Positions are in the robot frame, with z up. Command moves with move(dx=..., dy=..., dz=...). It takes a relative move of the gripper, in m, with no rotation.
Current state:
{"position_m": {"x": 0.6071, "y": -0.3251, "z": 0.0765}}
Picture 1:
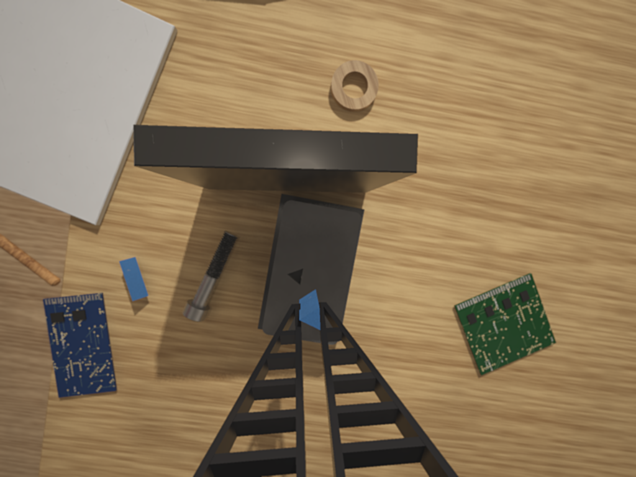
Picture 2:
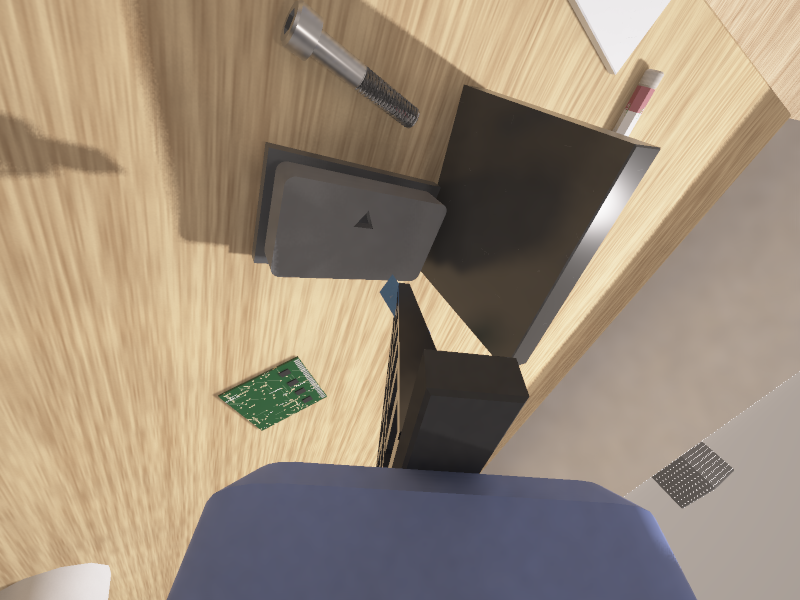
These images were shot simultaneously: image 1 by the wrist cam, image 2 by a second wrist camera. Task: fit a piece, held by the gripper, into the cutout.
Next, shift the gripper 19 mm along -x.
move(dx=-0.0190, dy=0.0000, dz=0.0000)
